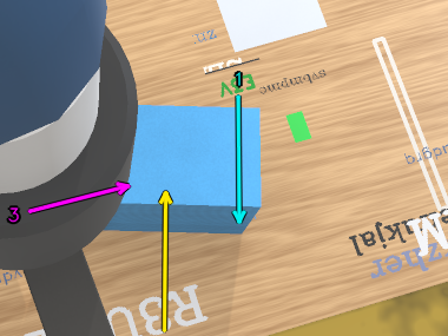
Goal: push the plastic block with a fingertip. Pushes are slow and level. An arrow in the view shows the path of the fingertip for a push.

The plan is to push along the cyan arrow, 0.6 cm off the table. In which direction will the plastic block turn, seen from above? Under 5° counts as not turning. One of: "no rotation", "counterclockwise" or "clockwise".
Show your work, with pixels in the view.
The push goes from [238, 96] to [239, 221].
In the view, it goes mostly down.
The center of mass is at [165, 171]. Projected to the push's height, it's at [162, 183].
The push's line passes right of the center of mass.
Pushing down, right of the center of mass, turns it clockwise.
Answer: clockwise
